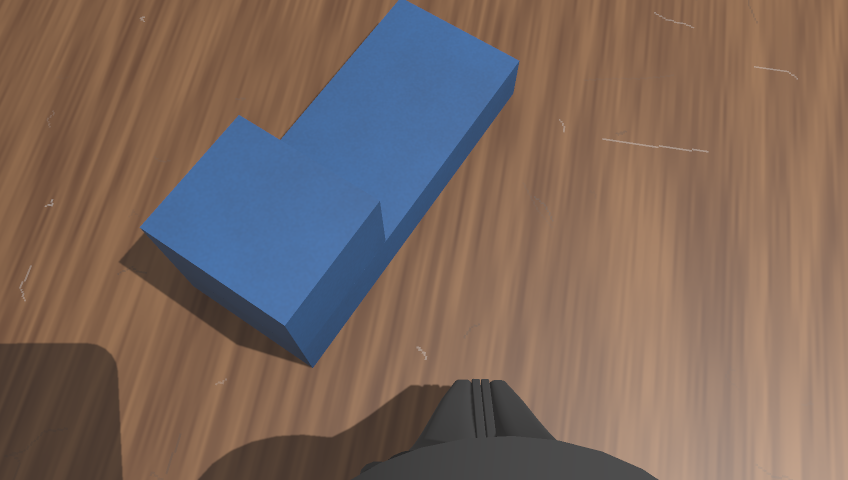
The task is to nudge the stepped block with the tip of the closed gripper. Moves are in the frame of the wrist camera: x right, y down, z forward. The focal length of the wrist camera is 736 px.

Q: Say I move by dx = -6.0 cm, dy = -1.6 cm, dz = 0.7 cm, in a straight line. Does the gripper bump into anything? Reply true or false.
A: true

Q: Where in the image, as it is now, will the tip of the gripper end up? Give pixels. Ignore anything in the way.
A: (200, 333)

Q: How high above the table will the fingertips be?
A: 1.6 cm
